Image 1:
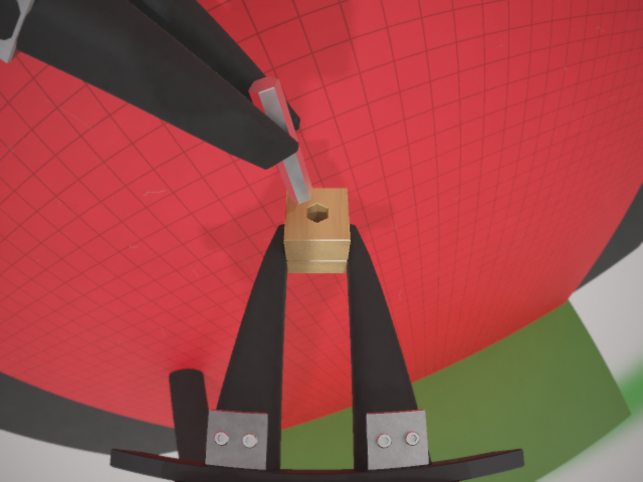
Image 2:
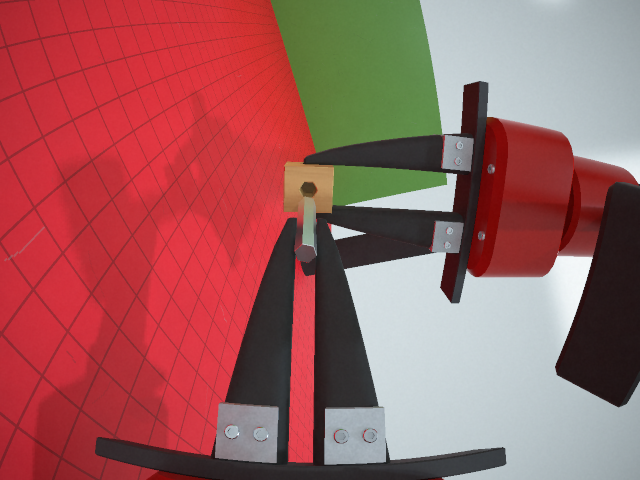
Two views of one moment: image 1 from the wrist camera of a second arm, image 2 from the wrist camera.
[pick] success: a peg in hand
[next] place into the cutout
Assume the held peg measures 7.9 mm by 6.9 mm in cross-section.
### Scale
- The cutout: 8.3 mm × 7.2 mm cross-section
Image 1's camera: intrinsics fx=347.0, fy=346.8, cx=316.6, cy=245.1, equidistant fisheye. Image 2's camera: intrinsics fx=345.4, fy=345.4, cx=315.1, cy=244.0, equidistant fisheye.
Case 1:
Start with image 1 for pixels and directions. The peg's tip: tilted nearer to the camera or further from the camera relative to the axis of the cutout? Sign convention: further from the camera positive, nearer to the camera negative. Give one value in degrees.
-1
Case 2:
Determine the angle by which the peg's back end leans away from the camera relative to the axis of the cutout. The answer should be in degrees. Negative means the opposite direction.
1
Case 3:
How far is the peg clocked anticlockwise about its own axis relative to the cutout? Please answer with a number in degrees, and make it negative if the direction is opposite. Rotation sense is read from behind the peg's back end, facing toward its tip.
-12
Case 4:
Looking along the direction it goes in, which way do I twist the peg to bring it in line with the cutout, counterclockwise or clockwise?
Twist it 12° counterclockwise.
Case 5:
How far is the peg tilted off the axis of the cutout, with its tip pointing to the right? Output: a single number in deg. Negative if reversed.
11
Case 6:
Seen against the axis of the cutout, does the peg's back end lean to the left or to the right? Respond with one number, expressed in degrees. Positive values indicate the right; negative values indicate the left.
-11
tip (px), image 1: [301, 195]
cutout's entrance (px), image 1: [317, 212]
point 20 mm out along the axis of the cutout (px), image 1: [317, 172]
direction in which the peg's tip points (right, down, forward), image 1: [0.19, 0.53, 0.83]
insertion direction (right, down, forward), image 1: [0.00, 0.53, 0.85]
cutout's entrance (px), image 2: [308, 189]
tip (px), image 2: [307, 204]
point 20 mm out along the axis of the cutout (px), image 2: [308, 198]
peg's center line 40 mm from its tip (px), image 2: [305, 249]
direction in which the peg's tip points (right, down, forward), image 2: [-0.01, -0.49, 0.87]
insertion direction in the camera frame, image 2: [-0.02, -0.32, 0.95]
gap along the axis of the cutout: 9 mm
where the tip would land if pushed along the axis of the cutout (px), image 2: [307, 200]
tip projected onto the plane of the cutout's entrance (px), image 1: [302, 211]
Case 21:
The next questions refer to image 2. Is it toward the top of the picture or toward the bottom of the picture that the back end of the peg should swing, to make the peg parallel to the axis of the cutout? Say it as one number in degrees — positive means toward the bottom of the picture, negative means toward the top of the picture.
-11
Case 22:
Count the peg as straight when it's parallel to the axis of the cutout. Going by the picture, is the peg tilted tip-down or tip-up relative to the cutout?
tip-up
